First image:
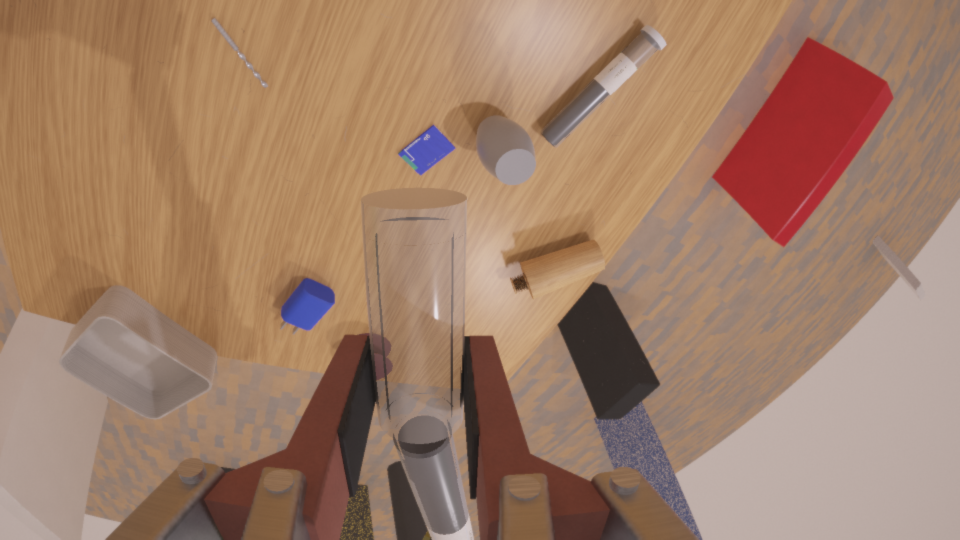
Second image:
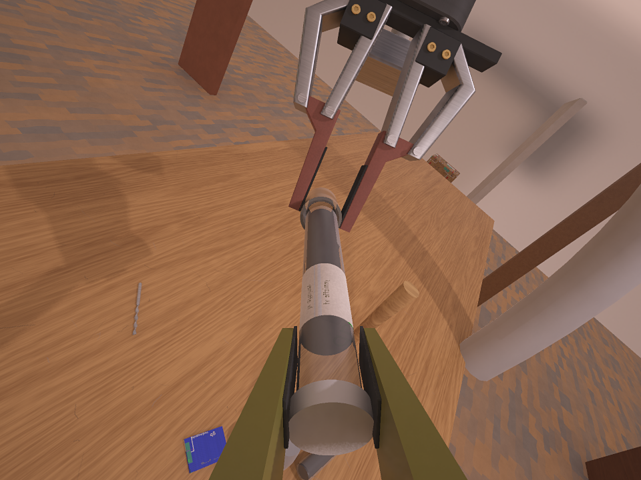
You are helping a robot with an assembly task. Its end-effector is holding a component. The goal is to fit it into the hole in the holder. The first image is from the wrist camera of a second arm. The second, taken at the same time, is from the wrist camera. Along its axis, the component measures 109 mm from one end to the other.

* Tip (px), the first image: (421, 431)
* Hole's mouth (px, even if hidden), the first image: (420, 415)
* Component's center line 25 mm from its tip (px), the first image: (434, 476)
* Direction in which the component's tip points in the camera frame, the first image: [-0.10, -0.82, -0.56]
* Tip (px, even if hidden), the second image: (321, 219)
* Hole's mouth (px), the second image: (320, 217)
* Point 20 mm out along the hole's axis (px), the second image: (321, 224)
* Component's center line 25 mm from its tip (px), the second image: (322, 243)
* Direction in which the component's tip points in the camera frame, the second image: [-0.02, -0.48, 0.88]
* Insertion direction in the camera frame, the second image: [0.00, -0.24, 0.97]
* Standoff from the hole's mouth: 0.6 cm
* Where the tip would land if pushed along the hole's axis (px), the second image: (321, 217)
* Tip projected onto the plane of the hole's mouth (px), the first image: (420, 415)
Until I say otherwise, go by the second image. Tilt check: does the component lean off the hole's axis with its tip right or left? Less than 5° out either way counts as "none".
none
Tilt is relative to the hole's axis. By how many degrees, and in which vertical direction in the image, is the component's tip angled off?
15° up
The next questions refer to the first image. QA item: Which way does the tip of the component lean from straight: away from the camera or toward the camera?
The tip leans 13° toward the camera.
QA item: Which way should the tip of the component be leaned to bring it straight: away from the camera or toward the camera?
The tip should be leaned 13° away from the camera.
